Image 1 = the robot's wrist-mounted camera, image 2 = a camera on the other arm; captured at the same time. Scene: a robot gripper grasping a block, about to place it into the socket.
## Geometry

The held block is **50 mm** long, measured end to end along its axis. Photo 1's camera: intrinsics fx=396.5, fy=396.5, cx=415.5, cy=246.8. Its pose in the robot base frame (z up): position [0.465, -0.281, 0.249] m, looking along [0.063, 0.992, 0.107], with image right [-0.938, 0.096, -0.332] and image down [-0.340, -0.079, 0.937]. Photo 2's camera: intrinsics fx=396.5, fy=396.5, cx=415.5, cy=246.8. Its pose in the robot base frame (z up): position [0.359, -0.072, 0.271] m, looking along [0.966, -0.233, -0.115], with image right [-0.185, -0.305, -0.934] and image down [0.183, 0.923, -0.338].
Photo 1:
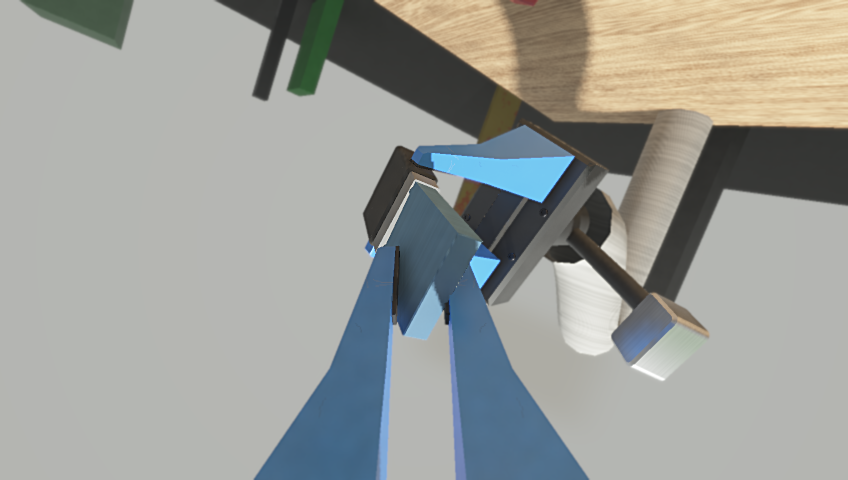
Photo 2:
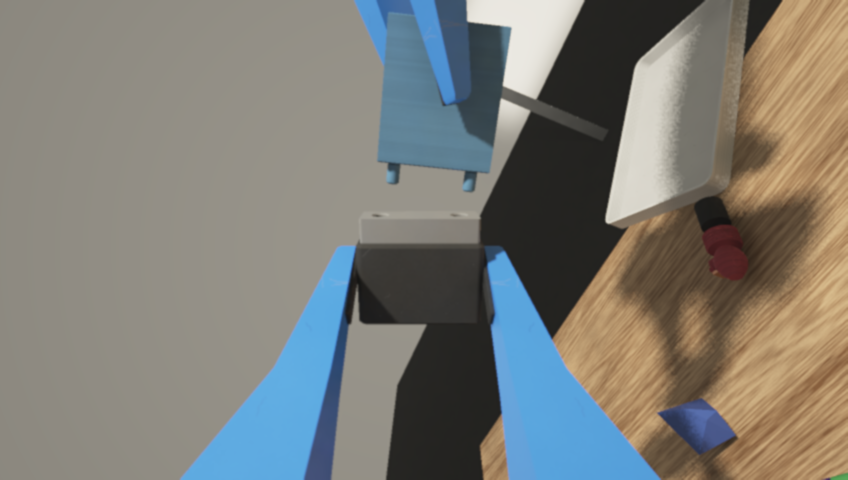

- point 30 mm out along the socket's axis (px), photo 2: (419, 118)
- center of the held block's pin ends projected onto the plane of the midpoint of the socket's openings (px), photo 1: (396, 210)

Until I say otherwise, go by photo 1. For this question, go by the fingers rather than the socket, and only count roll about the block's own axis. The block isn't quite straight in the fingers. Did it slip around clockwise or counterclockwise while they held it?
It slipped around clockwise, 26.6 degrees.
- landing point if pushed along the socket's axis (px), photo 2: (430, 210)
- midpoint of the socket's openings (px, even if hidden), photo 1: (406, 222)
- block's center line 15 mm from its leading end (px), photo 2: (435, 142)

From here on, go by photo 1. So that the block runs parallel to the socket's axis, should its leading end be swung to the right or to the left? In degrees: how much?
4.5° right
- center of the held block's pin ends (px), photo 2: (430, 187)
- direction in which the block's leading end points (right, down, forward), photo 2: [-0.10, 0.95, 0.29]
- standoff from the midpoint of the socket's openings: 8.0 mm

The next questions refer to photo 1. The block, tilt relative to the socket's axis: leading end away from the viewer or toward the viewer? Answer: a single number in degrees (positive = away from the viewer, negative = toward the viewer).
4.1

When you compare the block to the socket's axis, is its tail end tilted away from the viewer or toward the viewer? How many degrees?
4.1° toward
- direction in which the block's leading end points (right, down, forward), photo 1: [-0.27, -0.47, 0.84]
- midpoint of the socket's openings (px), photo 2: (419, 214)

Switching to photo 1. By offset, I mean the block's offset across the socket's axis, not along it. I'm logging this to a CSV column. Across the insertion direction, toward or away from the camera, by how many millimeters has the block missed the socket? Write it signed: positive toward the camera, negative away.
7.4

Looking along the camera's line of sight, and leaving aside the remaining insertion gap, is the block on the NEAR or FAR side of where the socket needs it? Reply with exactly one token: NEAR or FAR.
NEAR
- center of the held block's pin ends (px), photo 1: (400, 220)

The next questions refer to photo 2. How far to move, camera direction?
6.8 mm toward the camera.
